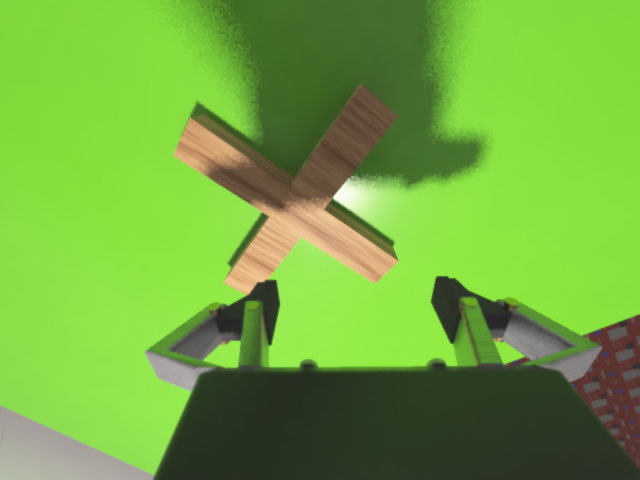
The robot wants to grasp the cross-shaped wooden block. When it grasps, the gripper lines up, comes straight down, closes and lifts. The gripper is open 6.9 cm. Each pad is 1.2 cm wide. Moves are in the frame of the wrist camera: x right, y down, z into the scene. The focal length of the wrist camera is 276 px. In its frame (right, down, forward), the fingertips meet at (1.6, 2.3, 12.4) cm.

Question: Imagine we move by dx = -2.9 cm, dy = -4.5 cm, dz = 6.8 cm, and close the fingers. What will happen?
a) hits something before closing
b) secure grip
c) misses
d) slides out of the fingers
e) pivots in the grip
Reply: b

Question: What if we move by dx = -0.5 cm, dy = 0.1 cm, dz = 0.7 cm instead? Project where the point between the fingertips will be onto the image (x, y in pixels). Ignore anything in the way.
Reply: (342, 289)

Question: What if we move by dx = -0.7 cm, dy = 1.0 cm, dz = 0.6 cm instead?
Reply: (337, 309)
